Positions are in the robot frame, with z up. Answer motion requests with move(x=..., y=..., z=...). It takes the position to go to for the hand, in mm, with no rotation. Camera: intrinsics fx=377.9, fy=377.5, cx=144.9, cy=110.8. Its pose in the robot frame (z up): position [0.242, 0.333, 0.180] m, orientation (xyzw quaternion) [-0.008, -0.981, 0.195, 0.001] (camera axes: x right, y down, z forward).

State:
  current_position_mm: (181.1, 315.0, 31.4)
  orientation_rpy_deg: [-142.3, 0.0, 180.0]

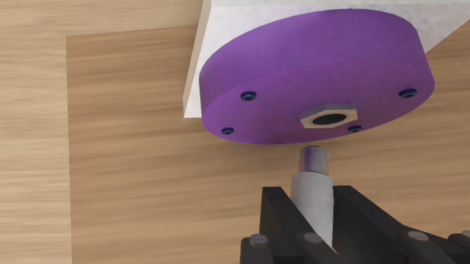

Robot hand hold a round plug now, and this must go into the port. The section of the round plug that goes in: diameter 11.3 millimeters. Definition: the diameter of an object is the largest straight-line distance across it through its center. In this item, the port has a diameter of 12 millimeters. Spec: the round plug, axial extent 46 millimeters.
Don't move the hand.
move(x=181.1, y=315.0, z=31.4)
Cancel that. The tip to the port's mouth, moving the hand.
move(x=180.6, y=307.5, z=46.8)
